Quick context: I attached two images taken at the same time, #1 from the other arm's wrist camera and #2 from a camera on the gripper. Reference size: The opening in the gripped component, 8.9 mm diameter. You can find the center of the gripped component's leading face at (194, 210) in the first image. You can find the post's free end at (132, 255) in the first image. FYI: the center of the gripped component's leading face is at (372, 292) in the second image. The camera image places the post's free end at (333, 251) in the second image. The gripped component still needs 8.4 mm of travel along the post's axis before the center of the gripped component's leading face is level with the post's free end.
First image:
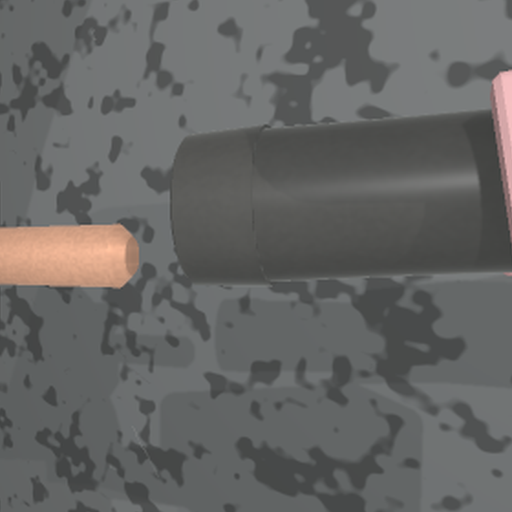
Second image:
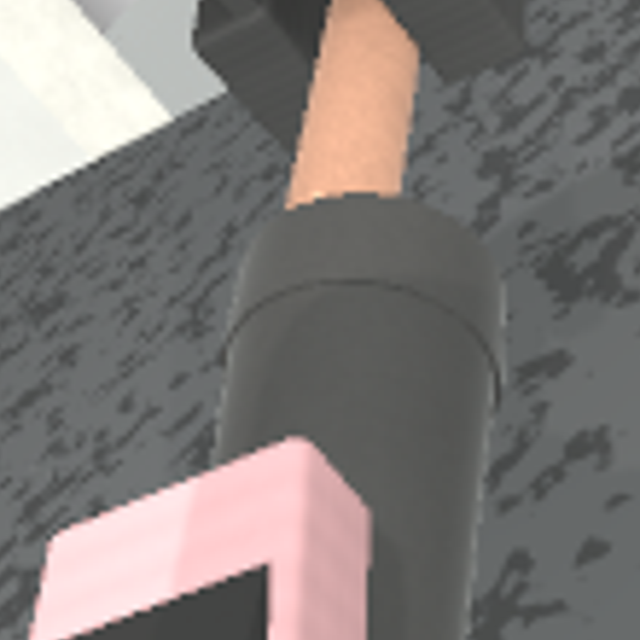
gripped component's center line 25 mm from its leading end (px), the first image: (452, 193)
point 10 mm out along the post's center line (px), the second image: (316, 349)
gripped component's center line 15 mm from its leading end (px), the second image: (349, 458)
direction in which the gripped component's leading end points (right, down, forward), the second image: [0.08, -0.68, 0.73]
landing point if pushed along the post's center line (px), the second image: (385, 211)
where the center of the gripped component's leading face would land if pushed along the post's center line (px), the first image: (127, 212)
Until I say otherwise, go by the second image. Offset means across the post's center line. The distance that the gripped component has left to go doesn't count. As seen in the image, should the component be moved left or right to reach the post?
Left
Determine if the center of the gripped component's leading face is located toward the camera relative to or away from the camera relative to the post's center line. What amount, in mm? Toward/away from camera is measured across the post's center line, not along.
toward, 5 mm
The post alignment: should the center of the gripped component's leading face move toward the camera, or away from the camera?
away
